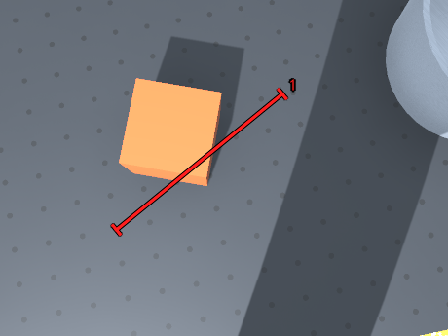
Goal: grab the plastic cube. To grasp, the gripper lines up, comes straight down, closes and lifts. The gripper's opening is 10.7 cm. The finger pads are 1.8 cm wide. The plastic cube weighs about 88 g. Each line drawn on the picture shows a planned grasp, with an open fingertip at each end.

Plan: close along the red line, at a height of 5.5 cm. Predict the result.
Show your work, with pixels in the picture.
Open fingertips: (116, 229) and (282, 94)
Way in: clear.
Between the pads: nothing. They close 0.9 cm short of it.
Answer: The fingers miss it, and close on air.
